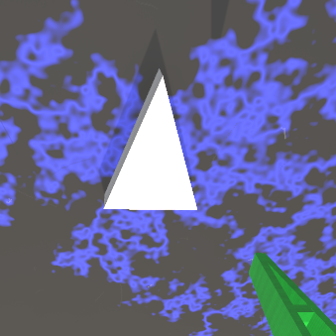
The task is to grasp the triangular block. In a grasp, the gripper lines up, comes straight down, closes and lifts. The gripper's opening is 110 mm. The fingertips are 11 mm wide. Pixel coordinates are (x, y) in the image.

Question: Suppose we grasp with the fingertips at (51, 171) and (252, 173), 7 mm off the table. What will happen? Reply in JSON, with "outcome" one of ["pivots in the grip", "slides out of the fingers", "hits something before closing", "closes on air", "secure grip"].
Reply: {"outcome": "secure grip"}
